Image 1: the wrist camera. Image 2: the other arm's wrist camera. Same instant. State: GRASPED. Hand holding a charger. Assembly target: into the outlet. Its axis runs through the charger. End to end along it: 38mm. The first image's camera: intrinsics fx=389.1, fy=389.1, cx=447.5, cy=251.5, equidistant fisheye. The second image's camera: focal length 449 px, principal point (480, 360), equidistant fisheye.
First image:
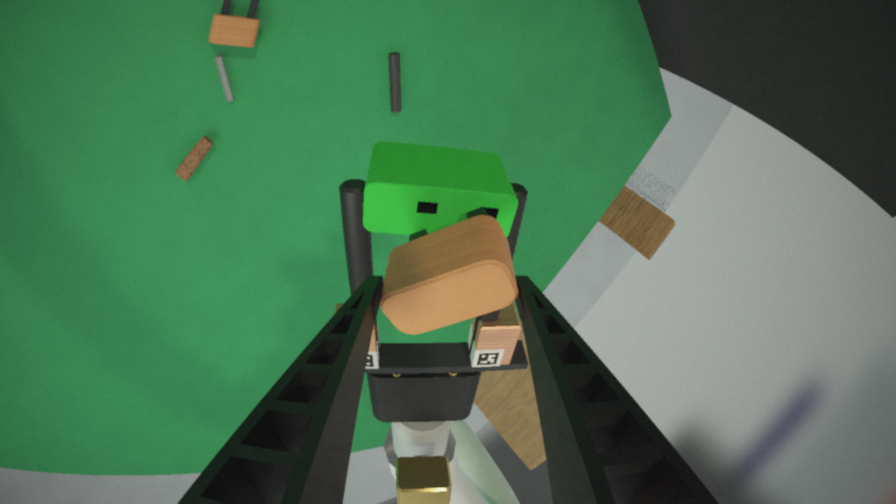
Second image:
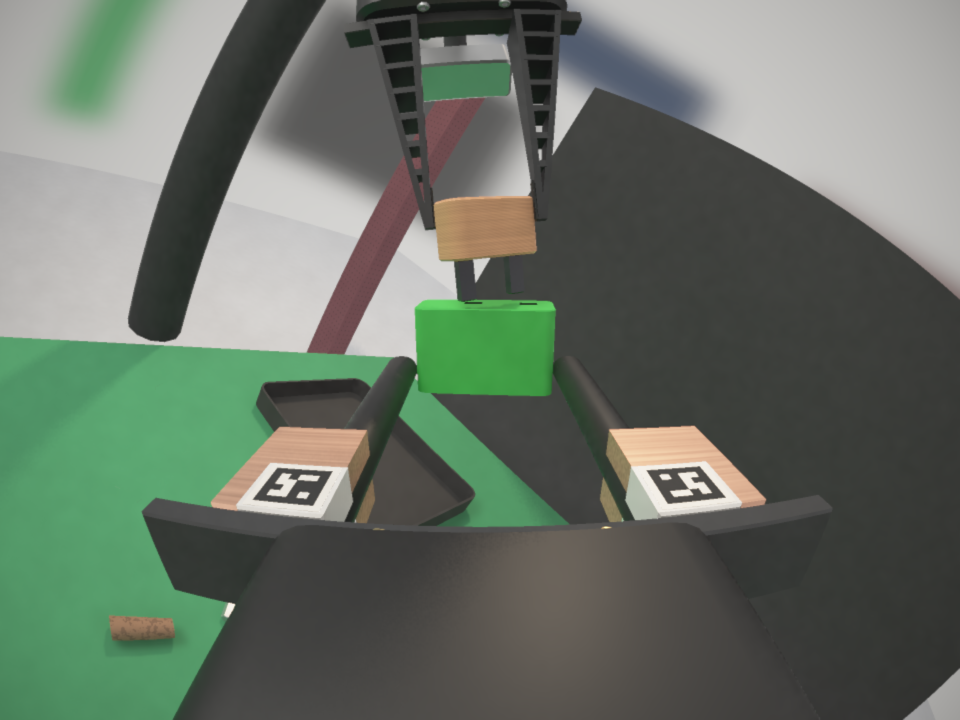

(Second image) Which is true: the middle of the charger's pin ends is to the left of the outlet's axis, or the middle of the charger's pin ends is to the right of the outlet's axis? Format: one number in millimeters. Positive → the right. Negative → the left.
-3.5
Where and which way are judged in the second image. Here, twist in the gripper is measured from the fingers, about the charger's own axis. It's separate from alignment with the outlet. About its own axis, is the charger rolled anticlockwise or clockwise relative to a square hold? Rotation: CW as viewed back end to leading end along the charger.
anticlockwise
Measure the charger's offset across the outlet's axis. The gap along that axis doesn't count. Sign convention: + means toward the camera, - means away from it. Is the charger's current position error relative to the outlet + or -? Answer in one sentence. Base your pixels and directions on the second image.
The error is +.
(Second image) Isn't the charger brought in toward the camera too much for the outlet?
Yes
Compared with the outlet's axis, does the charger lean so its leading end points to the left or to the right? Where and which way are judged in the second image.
right
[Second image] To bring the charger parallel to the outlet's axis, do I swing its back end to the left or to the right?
right
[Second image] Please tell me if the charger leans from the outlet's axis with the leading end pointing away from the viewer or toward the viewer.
toward
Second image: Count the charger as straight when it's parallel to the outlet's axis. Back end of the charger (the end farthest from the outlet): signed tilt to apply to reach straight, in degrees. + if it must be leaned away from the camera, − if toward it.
-2°
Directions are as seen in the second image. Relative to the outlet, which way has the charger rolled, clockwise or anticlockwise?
anticlockwise
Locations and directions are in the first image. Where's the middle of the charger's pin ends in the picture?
(448, 224)
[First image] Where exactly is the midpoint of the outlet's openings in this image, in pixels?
(458, 210)
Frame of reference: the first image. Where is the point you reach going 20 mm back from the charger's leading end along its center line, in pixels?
(448, 260)
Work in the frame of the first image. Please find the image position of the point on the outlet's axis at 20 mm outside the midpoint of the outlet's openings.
(464, 246)
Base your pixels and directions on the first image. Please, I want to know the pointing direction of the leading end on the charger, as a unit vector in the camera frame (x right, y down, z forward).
[0.00, -0.62, 0.79]
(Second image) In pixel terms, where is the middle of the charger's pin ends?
(492, 296)
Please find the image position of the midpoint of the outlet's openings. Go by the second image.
(500, 303)
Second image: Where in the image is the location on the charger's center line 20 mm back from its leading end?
(487, 245)
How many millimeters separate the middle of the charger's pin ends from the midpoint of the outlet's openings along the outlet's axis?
3.3 mm
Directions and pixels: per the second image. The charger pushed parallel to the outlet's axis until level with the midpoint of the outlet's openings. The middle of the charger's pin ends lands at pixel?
(492, 305)
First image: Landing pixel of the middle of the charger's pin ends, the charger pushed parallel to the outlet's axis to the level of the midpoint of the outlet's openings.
(447, 218)
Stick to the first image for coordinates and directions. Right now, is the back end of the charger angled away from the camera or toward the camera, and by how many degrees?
Toward the camera, 3 degrees
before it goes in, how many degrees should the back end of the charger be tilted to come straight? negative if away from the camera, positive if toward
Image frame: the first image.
-3°
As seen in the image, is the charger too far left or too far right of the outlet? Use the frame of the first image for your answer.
Too far left
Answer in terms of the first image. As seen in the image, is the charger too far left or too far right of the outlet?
Too far left
